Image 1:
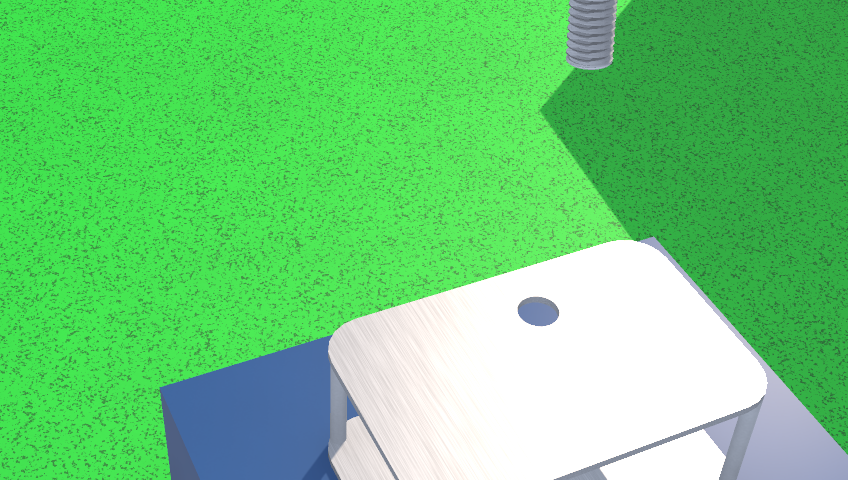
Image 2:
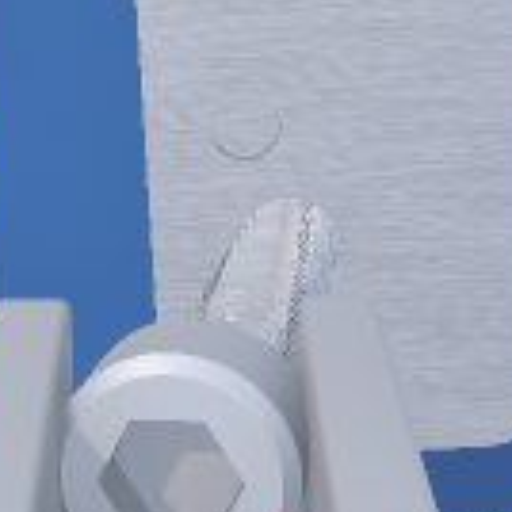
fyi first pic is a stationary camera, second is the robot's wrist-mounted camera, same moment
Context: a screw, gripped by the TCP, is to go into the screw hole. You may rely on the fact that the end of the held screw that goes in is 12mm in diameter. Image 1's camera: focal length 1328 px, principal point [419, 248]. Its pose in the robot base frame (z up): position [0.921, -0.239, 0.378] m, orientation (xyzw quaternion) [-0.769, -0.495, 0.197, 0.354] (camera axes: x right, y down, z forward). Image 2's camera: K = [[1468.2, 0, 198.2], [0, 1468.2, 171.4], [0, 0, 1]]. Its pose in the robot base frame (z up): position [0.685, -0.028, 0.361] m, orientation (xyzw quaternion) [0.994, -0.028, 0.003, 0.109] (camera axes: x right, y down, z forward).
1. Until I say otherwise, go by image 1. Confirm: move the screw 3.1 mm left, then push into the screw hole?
No. Swing the screw's tail end 4.6° right and 10.2° closer to the camera, pivoting on its leading end. Then make that move, and guide it straight in.
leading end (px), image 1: [589, 60]
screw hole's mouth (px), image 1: [538, 311]
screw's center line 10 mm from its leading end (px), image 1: [591, 23]
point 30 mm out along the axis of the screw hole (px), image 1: [549, 234]
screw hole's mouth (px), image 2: [245, 126]
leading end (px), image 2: [291, 244]
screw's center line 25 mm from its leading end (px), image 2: [262, 301]
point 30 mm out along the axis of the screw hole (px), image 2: [253, 162]
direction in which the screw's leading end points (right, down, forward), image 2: [0.18, -0.19, 0.97]
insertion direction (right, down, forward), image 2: [-0.01, -0.22, 0.98]
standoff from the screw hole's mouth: 88.5 mm
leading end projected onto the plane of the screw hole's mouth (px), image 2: [255, 112]
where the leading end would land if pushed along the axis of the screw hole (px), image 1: [548, 312]

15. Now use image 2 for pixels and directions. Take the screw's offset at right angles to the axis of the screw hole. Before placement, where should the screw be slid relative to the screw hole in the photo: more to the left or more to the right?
It should be slid more to the left.
